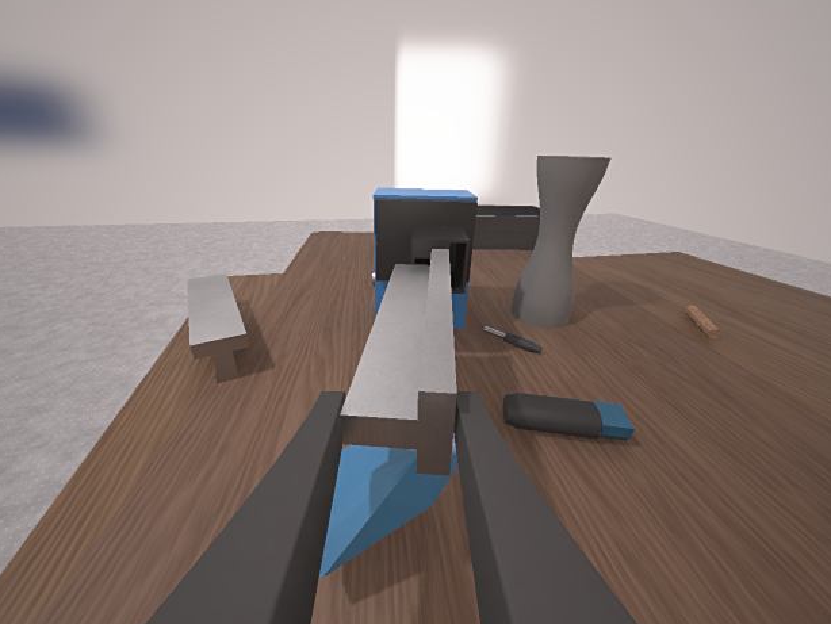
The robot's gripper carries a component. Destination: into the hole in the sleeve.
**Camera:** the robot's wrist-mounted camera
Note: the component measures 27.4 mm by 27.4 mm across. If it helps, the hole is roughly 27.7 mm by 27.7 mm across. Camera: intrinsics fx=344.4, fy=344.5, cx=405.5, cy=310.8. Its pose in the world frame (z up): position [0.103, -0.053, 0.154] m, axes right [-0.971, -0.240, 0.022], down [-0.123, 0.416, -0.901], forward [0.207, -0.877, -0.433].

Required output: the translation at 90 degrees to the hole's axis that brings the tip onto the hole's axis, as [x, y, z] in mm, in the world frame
[-10.0, -2.5, 0.5]
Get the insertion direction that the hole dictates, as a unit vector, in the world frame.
[0.24, -0.97, 0.00]
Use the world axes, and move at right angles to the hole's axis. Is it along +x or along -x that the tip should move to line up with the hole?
-x
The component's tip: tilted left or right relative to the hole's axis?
Right
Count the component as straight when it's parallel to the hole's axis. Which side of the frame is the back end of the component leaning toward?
Left
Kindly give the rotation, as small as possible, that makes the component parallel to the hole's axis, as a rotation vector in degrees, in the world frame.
[1, 0, 5]
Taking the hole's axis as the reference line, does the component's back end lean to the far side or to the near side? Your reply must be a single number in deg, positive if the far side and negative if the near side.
0
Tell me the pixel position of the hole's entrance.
x=439, y=267
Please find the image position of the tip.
x=421, y=273
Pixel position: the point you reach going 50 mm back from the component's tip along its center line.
x=414, y=318
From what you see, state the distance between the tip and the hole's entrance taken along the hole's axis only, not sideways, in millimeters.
9.9 mm
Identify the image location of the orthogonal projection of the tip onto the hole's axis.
x=440, y=273
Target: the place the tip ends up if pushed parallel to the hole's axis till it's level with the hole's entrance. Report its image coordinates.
x=420, y=267
